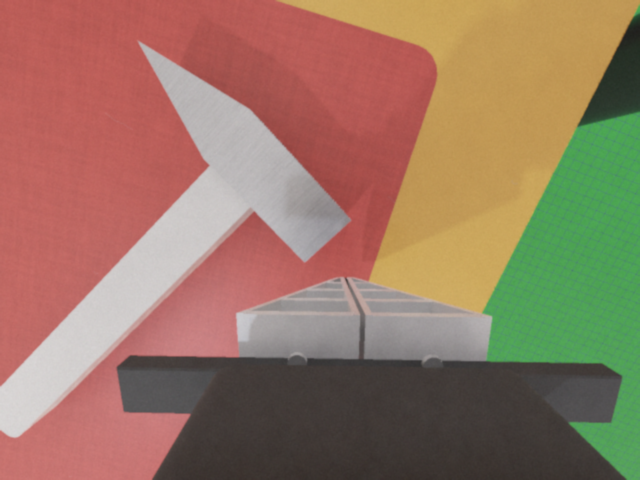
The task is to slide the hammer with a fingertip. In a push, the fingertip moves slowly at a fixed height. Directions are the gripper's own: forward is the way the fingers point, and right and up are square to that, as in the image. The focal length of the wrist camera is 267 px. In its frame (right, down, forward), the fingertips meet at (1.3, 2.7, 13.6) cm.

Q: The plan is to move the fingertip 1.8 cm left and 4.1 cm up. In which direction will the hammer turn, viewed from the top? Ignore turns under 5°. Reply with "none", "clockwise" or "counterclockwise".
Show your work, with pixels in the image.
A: The push goes from (345, 293) to (309, 212).
In the image, it goes mostly up.
The center of mass is at (246, 185). Projected to the push's height, it's at (240, 185).
The push's line passes right of the center of mass.
Pushing up, right of the center of mass, turns it counterclockwise.
Answer: counterclockwise
